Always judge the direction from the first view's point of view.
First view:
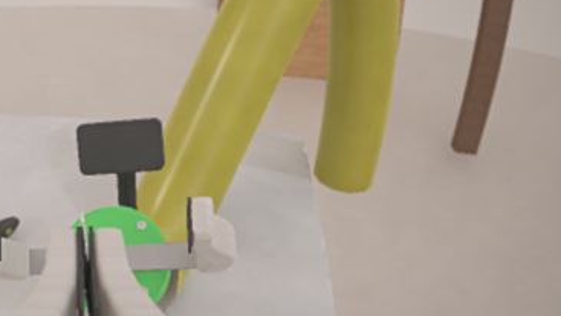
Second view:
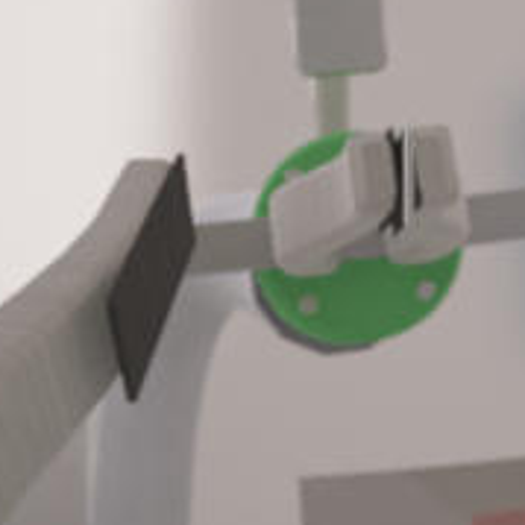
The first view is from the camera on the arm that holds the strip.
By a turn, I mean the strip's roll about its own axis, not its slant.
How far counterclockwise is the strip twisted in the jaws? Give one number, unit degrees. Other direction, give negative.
+7
